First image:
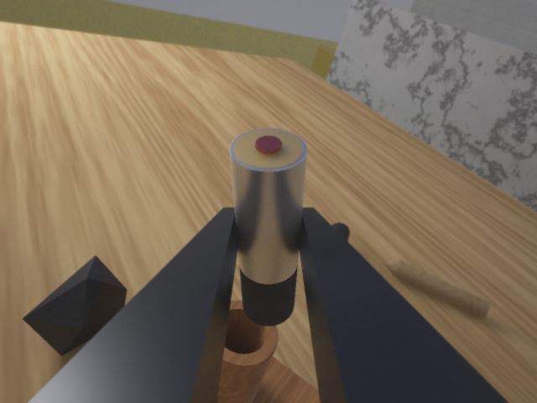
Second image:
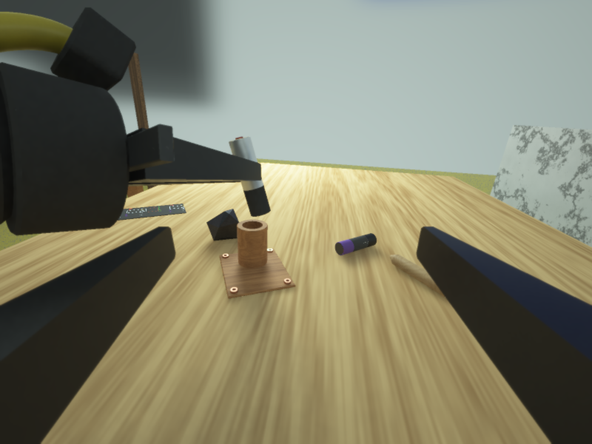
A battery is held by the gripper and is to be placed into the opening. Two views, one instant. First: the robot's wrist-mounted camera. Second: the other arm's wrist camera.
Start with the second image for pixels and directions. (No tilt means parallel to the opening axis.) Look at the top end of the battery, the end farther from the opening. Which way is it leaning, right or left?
Left
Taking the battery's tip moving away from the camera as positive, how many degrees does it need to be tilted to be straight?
5°
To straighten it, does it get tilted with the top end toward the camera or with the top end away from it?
Top toward
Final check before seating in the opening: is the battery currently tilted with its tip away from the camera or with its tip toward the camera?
It is tilted with its tip 5° toward the camera.
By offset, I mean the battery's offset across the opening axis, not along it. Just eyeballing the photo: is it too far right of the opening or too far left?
It's too far right.
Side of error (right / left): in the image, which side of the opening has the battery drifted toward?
Right
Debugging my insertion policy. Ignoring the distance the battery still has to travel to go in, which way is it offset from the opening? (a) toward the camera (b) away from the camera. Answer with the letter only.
a
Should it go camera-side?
No.
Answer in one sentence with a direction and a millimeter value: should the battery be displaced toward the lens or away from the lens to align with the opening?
It should be displaced 2.2 mm away from the lens.
